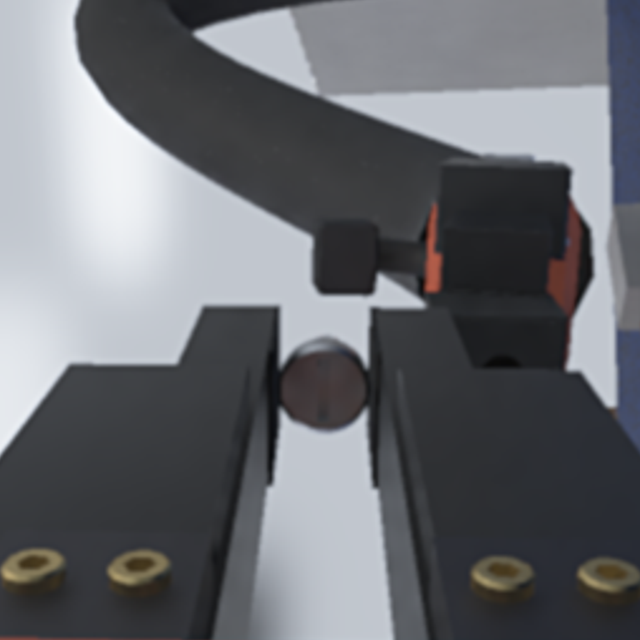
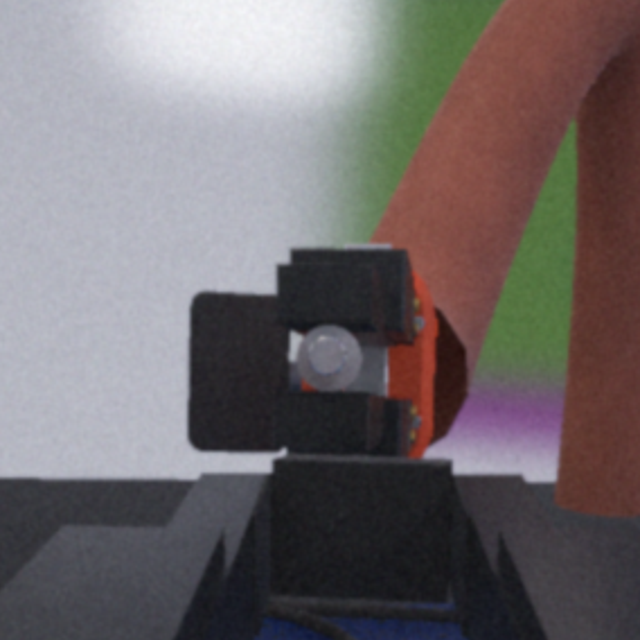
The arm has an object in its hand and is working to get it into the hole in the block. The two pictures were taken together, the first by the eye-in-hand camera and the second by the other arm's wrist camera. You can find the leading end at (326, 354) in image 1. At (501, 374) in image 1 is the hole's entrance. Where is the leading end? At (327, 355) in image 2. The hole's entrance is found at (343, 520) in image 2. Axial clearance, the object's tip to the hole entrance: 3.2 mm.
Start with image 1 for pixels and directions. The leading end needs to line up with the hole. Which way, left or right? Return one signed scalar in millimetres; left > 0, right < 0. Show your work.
Leading end at (326, 354), hole at (501, 374)
Gap along the axis ≈ 3.2 mm
Pushed straight in, it lands at (326, 349)
Its miss has a component of 164.9 px left
Scale that way ≈ 5.19 px/mm
Offset = 164.9 / 5.19 = 31.8 mm
Final answer: -31.8

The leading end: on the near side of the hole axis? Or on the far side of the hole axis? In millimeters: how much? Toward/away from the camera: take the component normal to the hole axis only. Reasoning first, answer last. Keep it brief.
Leading end at (326, 354), hole at (501, 374)
Gap along the axis ≈ 3.2 mm
Pushed straight in, it lands at (326, 349)
Its miss has a component of 64.0 px to the near side
Scale that way ≈ 4.86 px/mm
Offset = 64.0 / 4.86 = 13.2 mm
Final answer: near side, 13.2 mm

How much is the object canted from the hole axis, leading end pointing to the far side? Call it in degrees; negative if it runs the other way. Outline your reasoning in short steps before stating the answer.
Leading end at (326, 354)
20 mm back along its center line: (324, 377)
If it were straight, that would be at (325, 391)
The difference has a component of 13.7 px to the near side
At about 5.47 px/mm, that's 13.7 / 5.47 = 2.5 mm
Its tail end leans asin(2.5 / 20) = 7° that way, so its leading end points to the far side
Final answer: 7
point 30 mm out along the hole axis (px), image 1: (529, 435)
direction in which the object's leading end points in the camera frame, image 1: [0.03, -0.19, 0.98]
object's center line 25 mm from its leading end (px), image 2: (329, 358)
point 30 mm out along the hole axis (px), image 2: (360, 505)
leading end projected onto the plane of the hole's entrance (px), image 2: (324, 355)
